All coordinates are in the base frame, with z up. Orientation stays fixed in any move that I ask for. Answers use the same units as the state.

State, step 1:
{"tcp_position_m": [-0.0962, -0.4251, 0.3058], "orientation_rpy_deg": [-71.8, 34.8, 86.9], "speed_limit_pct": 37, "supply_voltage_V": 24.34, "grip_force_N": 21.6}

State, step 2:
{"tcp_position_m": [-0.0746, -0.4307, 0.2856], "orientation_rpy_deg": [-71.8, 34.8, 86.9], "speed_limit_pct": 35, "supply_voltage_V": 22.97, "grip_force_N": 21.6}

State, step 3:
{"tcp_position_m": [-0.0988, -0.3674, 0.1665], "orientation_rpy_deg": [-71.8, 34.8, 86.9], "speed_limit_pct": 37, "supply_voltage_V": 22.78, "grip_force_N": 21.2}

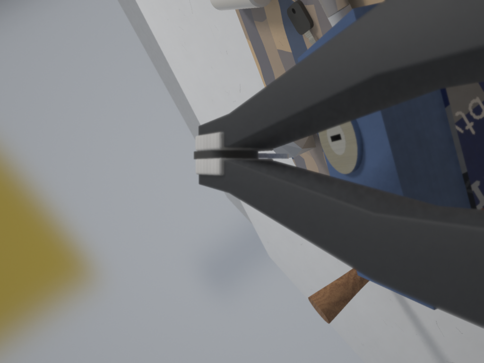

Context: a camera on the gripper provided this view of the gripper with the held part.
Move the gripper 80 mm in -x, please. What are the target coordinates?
[-0.1788, -0.3674, 0.1665]
